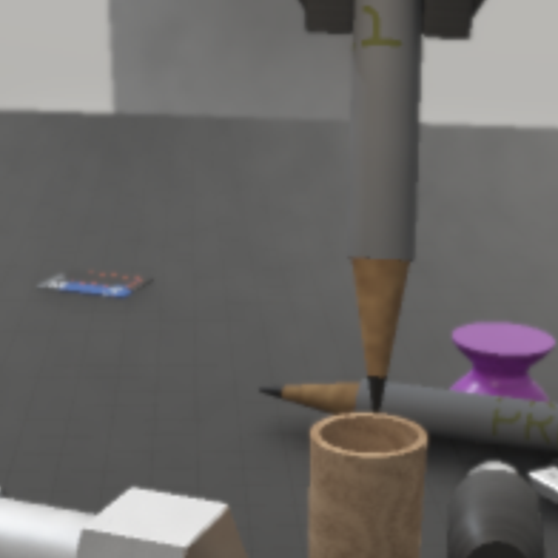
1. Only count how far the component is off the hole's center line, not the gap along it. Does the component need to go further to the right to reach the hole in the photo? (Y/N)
N
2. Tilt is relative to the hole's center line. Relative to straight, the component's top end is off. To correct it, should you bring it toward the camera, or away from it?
toward
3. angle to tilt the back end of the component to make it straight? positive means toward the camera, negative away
+16°
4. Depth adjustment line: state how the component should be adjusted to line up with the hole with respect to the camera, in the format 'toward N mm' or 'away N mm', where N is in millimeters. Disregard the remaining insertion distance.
toward 7.1 mm
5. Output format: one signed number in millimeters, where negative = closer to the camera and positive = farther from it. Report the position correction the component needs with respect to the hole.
-7.1
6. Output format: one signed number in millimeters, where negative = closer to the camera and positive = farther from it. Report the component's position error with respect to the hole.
7.1
